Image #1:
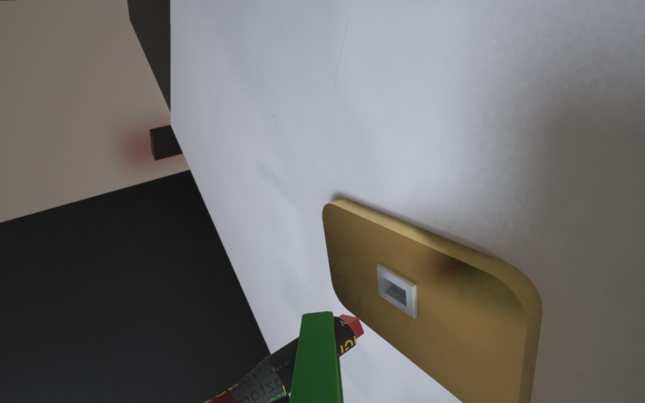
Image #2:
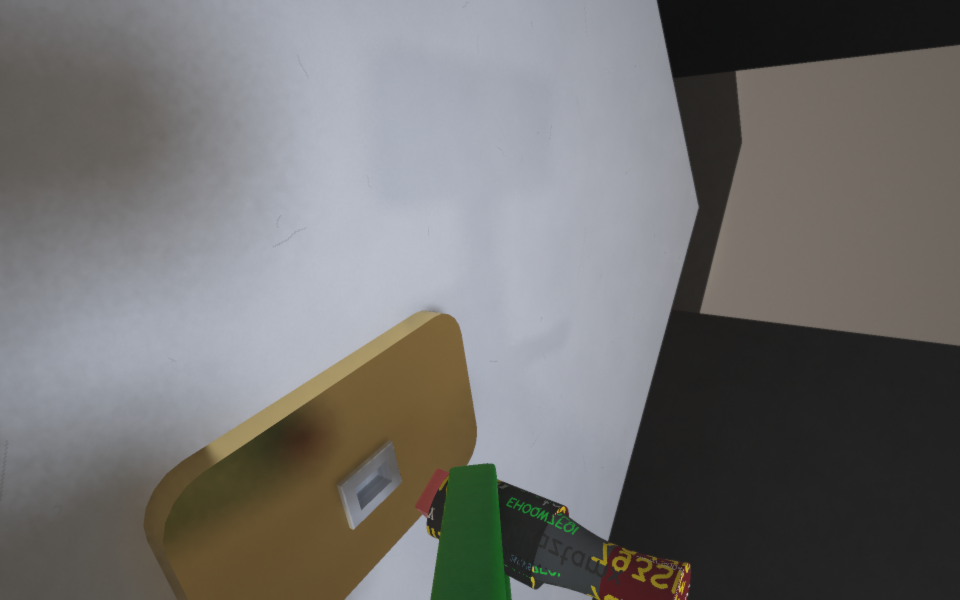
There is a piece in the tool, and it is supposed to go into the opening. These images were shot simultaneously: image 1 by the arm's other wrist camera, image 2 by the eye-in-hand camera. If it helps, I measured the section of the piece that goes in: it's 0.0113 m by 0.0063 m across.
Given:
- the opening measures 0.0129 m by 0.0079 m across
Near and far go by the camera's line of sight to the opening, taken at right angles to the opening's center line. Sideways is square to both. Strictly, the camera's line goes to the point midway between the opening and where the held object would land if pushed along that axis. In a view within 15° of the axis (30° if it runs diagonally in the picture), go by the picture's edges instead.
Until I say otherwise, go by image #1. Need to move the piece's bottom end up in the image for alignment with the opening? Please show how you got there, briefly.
Tip at (353, 323), opening at (394, 291)
Gap along the axis ≈ 21.0 mm
Pushed straight in, it lands at (392, 298)
Its miss has a component of 5.2 px down in the image
Scale that way ≈ 2.54 px/mm
Offset = 5.2 / 2.54 = 2.0 mm
So: yes

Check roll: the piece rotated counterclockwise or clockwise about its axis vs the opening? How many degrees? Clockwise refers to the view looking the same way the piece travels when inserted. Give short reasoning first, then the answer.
Across its tip, its midline runs from (350, 315) to (356, 330)
Matched to the opening, that would run from (352, 317) to (354, 328)
So it's rolled about 24° counterclockwise
So: 24° counterclockwise

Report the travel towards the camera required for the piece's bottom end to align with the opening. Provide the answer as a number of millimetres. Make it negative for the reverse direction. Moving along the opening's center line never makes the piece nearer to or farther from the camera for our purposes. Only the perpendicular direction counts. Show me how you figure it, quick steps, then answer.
Image #1: tip at (353, 323), opening at (394, 291)
Image #2: tip at (430, 492), opening at (374, 484)
Let g be the gap along the axis, d the offset away from image #1's camera, and s the offset downward in image #1
s ≈ 2.0 mm
In image #1 it looks 20.1 mm out along the axis: 0.85 g + 0.53 d = 20.1
In image #2 it looks -3.9 mm across the axis (down is positive): -0.98 d + 0.2 s = -3.9
Solving: g = 20.9 mm, d = 4.4 mm
So: 4.4

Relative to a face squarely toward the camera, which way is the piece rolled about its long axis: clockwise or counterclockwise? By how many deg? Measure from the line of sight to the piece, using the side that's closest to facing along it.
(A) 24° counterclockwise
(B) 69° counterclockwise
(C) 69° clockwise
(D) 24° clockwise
D

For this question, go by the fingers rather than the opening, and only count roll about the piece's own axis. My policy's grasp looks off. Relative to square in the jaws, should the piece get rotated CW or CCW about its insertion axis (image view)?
CW

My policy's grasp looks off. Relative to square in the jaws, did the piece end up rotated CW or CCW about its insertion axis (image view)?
CCW

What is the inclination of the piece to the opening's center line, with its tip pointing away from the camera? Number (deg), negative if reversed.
1

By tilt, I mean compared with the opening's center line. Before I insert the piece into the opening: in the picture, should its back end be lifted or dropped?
Lifted

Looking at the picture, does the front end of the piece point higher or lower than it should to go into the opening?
higher

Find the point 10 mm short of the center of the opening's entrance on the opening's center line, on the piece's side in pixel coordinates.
(376, 302)

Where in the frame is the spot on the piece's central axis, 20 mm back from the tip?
(311, 351)

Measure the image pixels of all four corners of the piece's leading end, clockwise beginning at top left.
(343, 314), (358, 317), (364, 332), (348, 327)

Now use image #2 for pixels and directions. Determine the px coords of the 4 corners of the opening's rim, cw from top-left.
(354, 488), (386, 459), (392, 480), (361, 510)

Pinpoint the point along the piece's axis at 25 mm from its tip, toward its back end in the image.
(509, 527)

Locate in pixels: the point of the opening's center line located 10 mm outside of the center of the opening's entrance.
(399, 495)

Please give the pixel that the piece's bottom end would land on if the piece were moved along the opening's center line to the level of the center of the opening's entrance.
(374, 468)

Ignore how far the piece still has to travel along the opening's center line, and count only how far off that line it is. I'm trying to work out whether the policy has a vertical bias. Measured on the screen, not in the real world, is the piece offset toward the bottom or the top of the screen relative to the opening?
Top

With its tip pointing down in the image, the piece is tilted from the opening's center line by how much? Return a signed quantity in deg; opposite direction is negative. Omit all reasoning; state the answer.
-1

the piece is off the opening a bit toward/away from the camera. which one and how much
toward, 2.8 mm

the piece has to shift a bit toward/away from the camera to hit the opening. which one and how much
away, 2.8 mm
